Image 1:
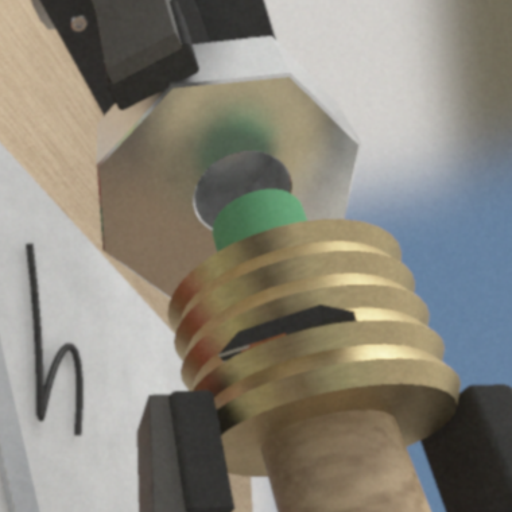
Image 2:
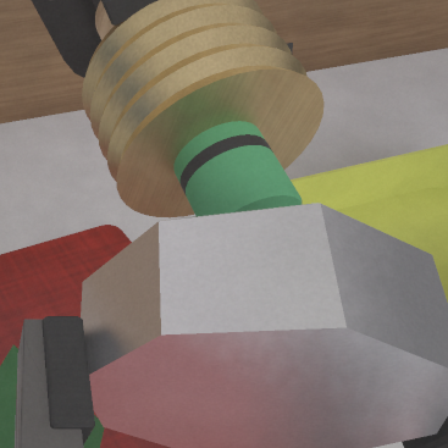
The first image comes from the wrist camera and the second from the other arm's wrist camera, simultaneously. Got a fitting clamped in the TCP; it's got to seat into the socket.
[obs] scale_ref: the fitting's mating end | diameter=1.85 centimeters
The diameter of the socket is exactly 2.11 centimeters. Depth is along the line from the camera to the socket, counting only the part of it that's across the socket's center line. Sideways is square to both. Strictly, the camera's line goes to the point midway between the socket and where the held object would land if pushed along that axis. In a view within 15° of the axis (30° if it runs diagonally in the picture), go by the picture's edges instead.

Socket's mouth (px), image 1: (241, 195)
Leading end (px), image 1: (255, 218)
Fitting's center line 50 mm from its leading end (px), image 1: (327, 440)
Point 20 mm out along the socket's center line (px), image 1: (256, 245)
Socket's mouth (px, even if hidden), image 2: (248, 287)
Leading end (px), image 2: (255, 224)
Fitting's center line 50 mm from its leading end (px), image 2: (166, 62)
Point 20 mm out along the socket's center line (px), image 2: (238, 204)
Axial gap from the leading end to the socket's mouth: 14.2 mm
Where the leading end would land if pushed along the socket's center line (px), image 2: (263, 285)
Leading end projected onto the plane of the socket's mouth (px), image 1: (245, 184)
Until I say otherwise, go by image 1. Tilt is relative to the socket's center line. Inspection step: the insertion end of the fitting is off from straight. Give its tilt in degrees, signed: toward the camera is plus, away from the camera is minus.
19°
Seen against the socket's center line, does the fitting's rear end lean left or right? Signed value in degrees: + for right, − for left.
1
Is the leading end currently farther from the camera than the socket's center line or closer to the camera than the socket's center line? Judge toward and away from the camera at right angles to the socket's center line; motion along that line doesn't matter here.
Closer
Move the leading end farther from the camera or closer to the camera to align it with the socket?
Farther
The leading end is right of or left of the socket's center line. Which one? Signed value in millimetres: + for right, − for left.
1.3
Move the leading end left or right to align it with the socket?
Left
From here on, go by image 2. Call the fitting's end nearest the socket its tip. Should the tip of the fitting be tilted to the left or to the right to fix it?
The tip should be tilted to the left.
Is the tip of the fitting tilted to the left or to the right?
The tip is tilted to the right.
